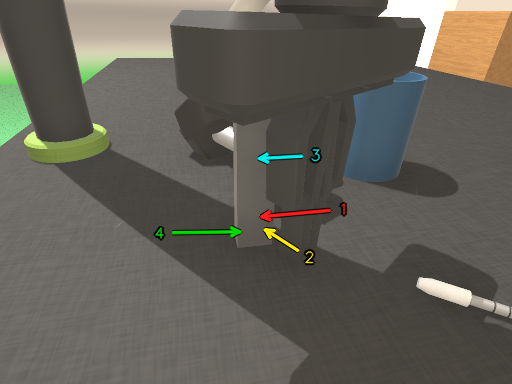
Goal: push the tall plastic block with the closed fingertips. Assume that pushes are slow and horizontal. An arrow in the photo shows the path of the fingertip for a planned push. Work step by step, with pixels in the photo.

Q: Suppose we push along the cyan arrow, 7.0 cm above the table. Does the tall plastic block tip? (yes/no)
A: Center of mass: (254, 182)
Path: (301, 156) to (259, 158)
The push is 7.0 cm up, and the edge of the base is 1.3 cm past the center of mass.
Tipping takes table friction over about 0.2, and most tables have more.
Answer: yes
